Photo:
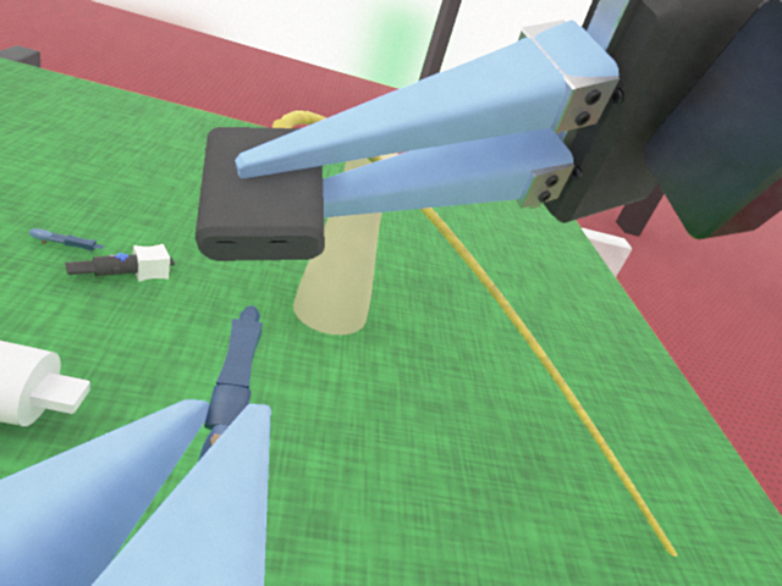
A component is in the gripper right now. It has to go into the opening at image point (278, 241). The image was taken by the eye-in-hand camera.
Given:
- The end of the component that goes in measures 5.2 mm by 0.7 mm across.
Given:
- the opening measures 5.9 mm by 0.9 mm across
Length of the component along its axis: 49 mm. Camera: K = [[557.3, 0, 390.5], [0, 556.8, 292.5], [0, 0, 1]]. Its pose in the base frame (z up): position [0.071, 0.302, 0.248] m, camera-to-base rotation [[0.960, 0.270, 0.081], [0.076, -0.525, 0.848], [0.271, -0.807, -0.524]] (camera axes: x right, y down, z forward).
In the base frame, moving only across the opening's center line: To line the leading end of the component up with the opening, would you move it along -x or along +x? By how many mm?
6.0 mm +x
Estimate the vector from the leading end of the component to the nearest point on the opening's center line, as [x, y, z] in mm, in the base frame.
[6.0, -2.1, 8.9]
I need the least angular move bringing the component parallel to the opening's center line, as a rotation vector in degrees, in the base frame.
[6, -2, 8]
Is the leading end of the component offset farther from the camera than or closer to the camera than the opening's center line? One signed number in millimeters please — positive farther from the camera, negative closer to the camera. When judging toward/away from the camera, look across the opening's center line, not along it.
9.0
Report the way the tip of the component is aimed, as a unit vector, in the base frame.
[-0.14, 0.94, 0.30]
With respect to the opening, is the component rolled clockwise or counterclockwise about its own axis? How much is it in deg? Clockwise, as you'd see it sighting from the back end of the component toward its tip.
6.1° clockwise
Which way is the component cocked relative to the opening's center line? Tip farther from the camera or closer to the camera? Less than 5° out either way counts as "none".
Farther
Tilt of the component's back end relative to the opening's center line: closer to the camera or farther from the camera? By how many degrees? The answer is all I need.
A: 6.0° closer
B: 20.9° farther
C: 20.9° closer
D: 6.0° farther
A
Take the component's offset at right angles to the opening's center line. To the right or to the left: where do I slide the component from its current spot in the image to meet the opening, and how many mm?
To the right, 6.3 mm
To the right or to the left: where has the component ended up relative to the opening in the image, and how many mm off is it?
To the left, 6.3 mm
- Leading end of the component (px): (252, 306)
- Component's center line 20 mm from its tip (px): (237, 370)
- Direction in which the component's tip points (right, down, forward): [0.02, -0.78, 0.63]
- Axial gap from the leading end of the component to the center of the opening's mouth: 15.1 mm
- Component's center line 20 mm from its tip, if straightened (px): (248, 375)
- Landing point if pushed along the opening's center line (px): (254, 259)
